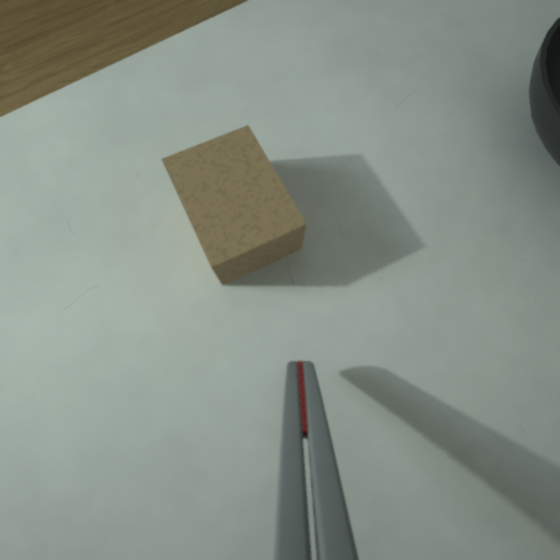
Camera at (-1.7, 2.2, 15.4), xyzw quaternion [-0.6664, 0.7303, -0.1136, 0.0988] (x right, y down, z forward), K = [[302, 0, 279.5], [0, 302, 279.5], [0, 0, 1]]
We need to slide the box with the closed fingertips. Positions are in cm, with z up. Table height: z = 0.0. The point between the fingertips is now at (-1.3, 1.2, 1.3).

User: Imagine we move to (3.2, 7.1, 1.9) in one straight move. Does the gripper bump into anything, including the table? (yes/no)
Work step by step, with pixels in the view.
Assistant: Path of the gripper's tip: (299, 364) to (164, 277)
Height above the table: 1.3 cm to 1.9 cm
Nothing is in the way.
Answer: no
